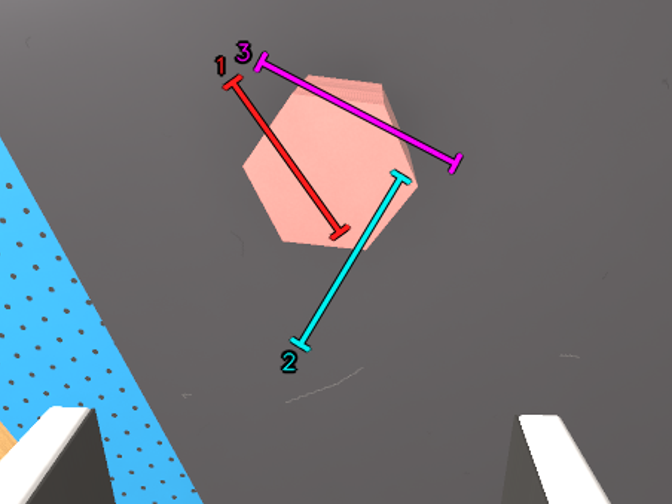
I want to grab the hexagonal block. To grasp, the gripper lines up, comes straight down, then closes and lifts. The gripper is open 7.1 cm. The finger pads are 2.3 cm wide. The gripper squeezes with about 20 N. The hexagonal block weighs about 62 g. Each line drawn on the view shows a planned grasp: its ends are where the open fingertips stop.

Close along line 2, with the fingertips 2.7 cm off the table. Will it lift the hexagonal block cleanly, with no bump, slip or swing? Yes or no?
No
